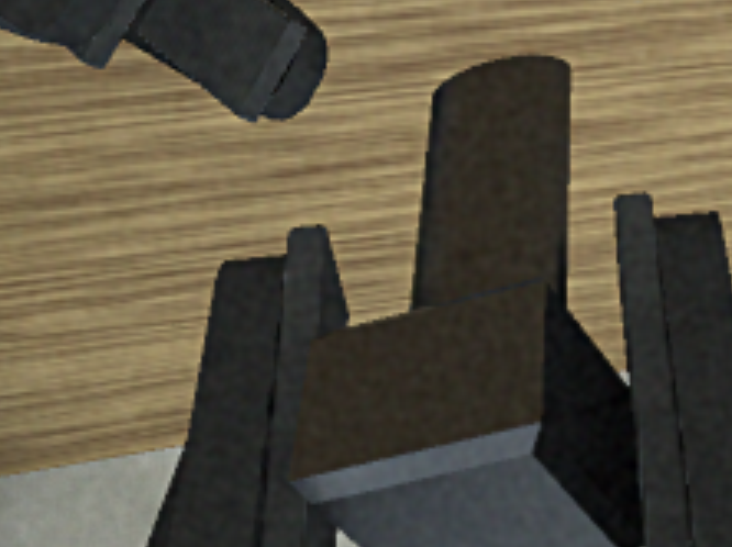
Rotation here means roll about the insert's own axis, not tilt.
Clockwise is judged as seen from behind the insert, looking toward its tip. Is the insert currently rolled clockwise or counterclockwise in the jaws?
counterclockwise

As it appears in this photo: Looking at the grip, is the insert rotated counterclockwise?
yes

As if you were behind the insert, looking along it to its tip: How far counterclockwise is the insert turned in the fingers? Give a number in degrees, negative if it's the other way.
20
